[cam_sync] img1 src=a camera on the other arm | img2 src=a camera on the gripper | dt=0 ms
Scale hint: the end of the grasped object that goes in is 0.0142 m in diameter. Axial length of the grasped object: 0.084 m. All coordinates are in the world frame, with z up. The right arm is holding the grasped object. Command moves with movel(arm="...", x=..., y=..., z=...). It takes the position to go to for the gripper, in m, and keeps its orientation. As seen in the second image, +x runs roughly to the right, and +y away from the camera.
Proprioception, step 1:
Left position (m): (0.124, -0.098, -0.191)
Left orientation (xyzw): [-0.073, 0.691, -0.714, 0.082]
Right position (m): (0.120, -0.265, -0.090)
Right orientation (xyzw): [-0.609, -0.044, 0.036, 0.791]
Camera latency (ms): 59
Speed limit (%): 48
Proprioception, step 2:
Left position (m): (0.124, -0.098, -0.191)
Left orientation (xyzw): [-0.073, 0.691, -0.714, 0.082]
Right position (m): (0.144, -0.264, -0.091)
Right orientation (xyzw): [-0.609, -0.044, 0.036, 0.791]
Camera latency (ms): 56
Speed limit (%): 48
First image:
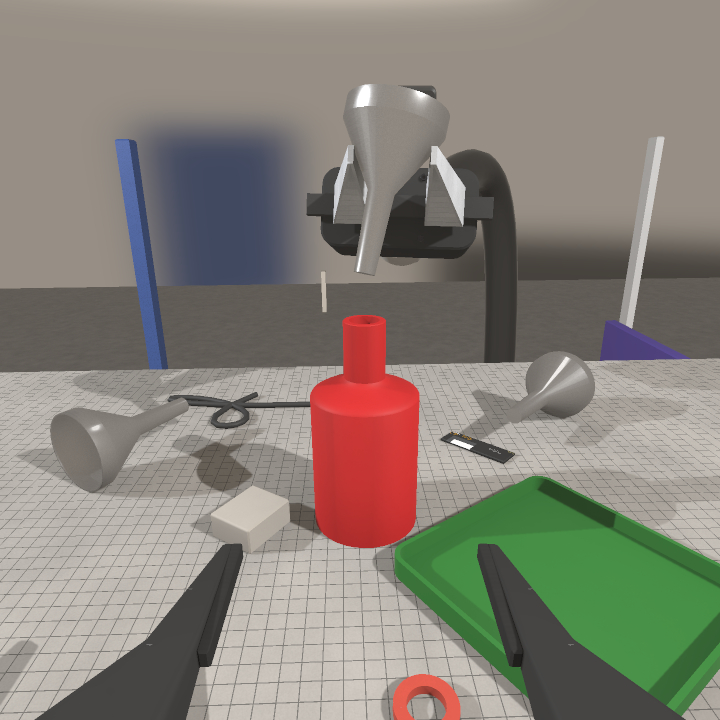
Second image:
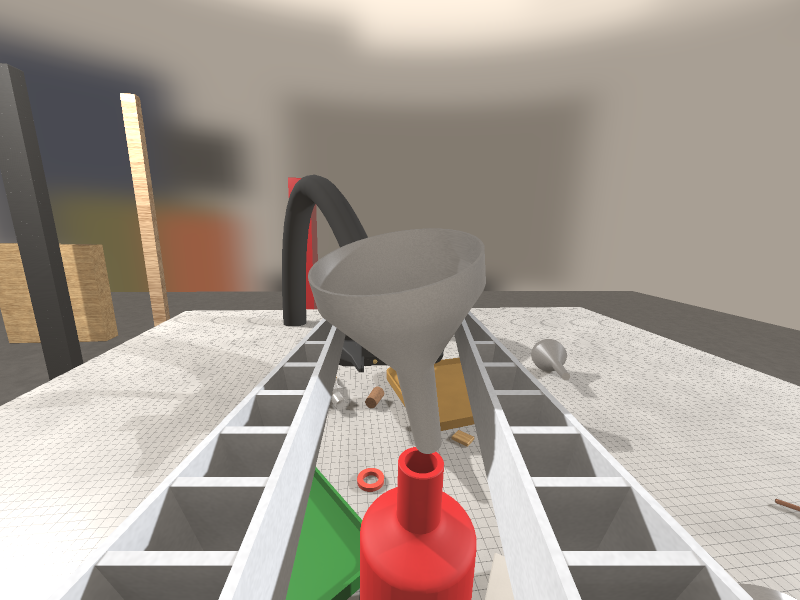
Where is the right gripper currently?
(0.144, -0.264, -0.091)

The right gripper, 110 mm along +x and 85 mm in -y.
movel(arm="right", x=0.254, y=-0.349, z=-0.091)

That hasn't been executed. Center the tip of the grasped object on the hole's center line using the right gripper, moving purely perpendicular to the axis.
movel(arm="right", x=0.141, y=-0.250, z=-0.091)
